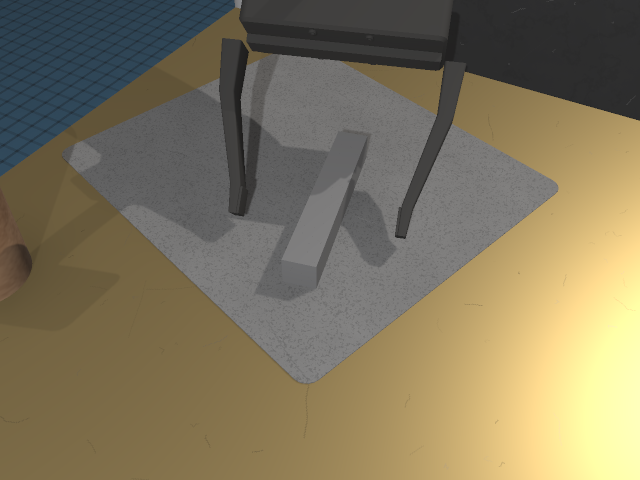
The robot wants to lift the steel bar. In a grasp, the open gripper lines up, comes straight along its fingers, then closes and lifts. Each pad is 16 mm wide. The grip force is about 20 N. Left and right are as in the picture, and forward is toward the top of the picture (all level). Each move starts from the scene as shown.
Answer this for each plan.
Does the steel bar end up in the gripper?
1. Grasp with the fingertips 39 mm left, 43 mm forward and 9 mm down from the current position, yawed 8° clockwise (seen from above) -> No.
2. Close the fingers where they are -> Yes.
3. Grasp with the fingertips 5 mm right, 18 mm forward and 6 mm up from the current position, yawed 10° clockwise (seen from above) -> Yes.
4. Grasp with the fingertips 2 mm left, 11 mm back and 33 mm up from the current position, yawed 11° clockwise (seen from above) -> No.
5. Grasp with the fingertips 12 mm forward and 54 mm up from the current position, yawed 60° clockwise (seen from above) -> No.
